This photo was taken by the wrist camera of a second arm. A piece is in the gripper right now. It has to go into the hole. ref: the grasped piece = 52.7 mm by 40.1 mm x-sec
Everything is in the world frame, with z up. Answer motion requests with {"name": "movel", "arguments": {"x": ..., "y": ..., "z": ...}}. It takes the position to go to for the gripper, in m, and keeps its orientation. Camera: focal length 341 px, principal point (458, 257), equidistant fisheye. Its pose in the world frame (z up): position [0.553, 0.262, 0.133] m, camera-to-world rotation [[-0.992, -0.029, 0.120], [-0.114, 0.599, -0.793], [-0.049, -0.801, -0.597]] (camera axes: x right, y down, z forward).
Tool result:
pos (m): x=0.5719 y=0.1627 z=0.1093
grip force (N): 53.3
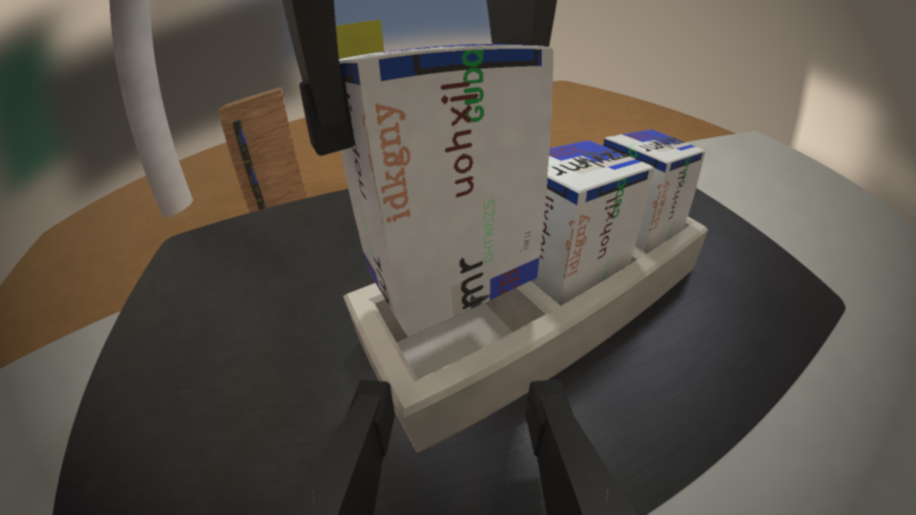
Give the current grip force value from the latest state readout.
53.3 N
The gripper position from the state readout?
x=0.5719 y=0.1627 z=0.1093
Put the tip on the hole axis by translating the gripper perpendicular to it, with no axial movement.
{"name": "movel", "arguments": {"x": 0.5699, "y": 0.1631, "z": 0.1093}}
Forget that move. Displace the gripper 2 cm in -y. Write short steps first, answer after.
Now at x=0.5719 y=0.1627 z=0.1093
Move by x=0.0000 y=-0.0200 z=0.0000
x: 0.5719 + 0.0000 = 0.5719
y: 0.1627 - 0.0200 = 0.1427
z: 0.1093 + 0.0000 = 0.1093
Answer: {"name": "movel", "arguments": {"x": 0.5719, "y": 0.1427, "z": 0.1093}}
